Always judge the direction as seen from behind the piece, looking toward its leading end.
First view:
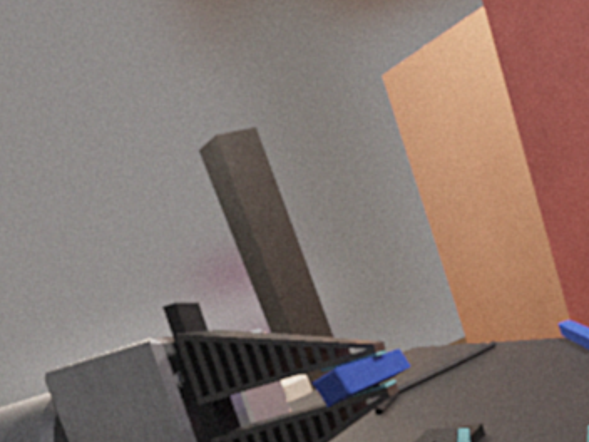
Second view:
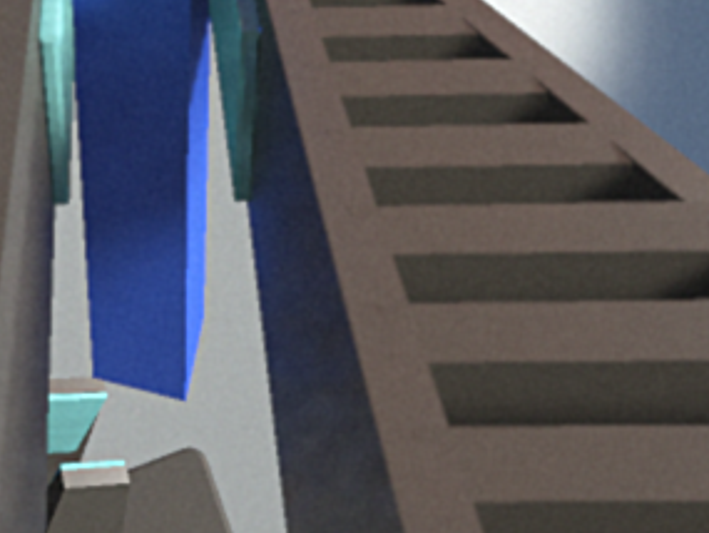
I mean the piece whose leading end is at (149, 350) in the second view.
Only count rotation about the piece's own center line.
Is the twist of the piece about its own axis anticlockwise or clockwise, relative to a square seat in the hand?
clockwise
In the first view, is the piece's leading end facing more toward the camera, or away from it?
toward
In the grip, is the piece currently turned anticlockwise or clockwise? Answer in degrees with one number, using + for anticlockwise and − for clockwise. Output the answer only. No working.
-15
